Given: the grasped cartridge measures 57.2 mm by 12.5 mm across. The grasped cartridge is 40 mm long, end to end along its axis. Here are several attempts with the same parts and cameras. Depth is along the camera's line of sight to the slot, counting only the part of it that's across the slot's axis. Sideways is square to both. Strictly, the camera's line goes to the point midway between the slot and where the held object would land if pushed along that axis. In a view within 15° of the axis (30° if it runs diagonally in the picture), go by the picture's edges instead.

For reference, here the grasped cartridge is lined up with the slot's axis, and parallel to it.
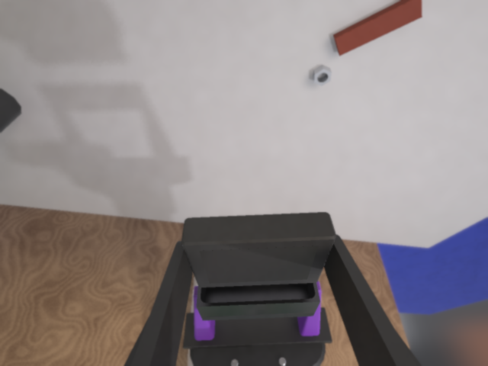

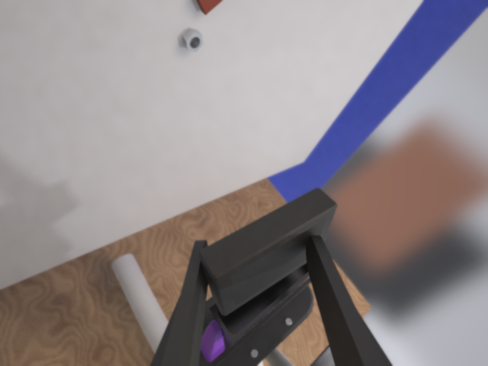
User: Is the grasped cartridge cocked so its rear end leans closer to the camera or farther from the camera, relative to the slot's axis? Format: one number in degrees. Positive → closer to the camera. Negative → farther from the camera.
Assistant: -4.3
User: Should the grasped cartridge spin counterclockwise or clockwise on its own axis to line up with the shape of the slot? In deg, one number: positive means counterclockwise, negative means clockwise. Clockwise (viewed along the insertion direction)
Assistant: 5.8
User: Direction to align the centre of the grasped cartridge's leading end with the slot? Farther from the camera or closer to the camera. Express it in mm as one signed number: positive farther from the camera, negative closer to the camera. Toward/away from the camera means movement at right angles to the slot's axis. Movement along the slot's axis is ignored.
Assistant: -1
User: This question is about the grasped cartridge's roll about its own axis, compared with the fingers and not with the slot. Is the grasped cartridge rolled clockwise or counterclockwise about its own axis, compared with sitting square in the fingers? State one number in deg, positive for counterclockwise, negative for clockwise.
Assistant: 30.1
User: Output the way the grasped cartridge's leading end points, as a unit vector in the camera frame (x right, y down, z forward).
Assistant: [0.03, 0.68, 0.73]

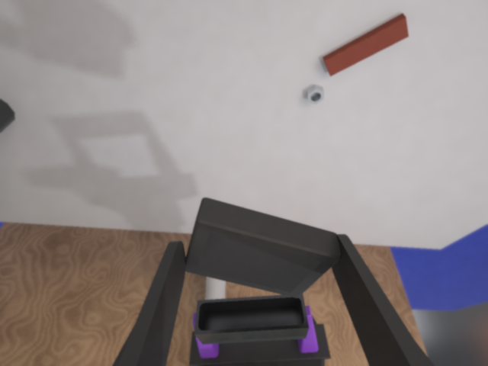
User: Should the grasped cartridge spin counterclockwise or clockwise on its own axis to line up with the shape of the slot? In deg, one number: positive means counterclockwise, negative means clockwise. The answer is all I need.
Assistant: 8.1
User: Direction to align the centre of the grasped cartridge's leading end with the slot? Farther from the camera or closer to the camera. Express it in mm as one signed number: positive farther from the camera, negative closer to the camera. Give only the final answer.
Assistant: -6
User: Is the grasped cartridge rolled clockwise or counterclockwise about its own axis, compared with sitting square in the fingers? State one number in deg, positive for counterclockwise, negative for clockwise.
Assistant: -8.0
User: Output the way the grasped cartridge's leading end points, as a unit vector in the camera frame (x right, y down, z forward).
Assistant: [-0.28, 0.68, 0.68]

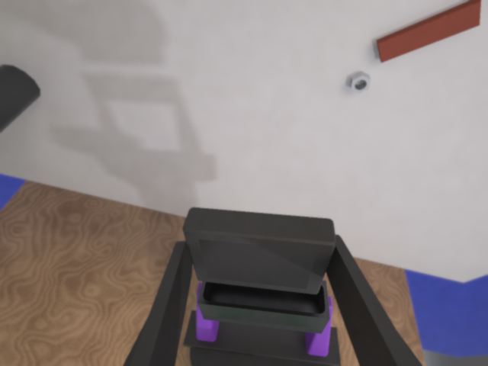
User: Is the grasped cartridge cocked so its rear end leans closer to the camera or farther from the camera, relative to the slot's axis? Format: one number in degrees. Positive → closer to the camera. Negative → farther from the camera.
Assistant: -2.4
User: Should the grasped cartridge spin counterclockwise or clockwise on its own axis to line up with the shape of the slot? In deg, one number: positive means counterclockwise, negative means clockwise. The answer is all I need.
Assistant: 0.5
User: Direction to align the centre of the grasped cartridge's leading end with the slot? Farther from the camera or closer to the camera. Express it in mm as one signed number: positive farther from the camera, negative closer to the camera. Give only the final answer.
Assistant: -3
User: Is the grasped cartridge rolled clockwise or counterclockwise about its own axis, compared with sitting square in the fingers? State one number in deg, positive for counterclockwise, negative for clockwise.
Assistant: -9.1
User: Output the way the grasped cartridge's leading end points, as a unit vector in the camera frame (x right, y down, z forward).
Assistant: [0.02, 0.73, 0.68]

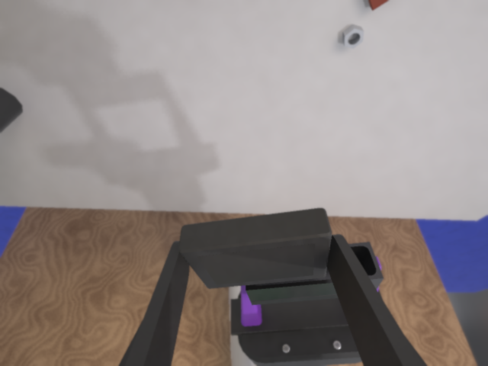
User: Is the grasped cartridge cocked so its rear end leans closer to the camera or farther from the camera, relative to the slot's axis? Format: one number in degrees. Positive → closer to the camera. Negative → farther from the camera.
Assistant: -0.1
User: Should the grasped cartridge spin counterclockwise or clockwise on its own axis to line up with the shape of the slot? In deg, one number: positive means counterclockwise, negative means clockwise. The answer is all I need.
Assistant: 0.1
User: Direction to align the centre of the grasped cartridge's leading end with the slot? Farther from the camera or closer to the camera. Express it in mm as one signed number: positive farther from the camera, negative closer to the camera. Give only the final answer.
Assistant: 2
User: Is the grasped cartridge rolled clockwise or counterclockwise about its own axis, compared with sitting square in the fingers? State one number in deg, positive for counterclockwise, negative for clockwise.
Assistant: 0.1
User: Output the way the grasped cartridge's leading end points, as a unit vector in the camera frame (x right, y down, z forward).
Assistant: [0.17, 0.65, 0.74]

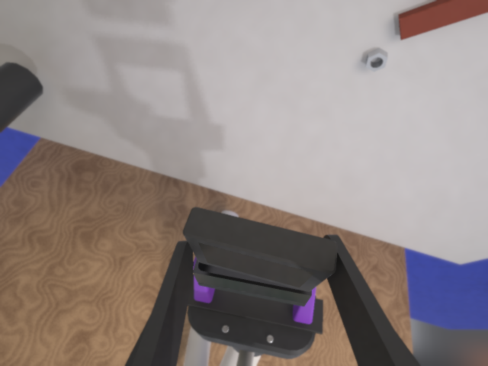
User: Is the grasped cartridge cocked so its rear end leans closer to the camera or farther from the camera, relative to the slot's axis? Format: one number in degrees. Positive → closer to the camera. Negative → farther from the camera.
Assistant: 6.6
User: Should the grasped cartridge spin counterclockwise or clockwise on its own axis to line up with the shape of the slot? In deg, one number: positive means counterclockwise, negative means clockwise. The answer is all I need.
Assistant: 3.6
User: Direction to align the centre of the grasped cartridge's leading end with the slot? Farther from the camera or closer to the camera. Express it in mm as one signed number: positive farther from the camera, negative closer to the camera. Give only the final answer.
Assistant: 3
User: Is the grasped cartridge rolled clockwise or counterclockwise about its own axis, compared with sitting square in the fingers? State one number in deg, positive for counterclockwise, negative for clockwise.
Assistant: -16.7
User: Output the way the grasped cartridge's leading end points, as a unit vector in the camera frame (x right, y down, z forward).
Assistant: [0.00, 0.51, 0.86]

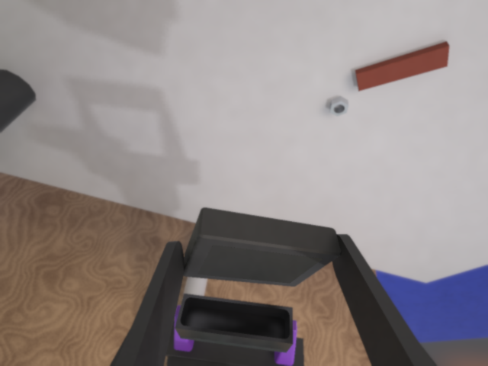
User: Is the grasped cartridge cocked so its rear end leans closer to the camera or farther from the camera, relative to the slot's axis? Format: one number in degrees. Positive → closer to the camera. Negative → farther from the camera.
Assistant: 2.0
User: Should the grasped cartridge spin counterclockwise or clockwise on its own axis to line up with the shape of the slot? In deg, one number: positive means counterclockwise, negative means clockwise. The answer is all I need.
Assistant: -7.9
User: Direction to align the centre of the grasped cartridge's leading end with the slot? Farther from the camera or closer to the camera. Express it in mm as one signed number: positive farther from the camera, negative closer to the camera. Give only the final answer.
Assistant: -12
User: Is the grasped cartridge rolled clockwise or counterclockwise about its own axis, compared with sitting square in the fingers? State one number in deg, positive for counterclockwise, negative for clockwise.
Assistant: -0.8
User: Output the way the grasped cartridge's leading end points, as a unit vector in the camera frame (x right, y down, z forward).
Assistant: [-0.31, 0.60, 0.73]

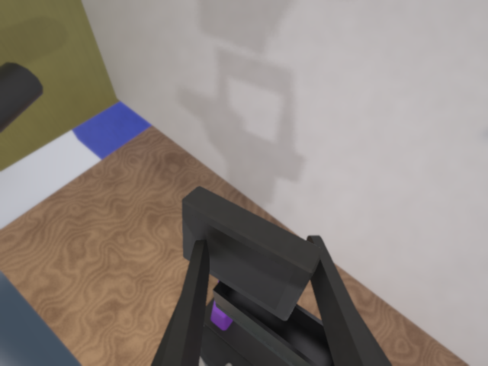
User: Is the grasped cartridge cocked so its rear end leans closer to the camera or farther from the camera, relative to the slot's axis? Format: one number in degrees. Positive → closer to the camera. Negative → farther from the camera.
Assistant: -6.1
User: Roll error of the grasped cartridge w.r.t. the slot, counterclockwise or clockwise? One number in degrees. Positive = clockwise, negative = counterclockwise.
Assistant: -5.7
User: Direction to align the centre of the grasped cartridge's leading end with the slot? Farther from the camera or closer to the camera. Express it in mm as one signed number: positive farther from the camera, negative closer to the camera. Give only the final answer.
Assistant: -12
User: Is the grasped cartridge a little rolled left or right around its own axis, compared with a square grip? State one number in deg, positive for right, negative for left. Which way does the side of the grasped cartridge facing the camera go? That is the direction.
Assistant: -31.4
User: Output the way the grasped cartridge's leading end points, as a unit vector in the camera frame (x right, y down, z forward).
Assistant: [-0.13, 0.75, 0.64]
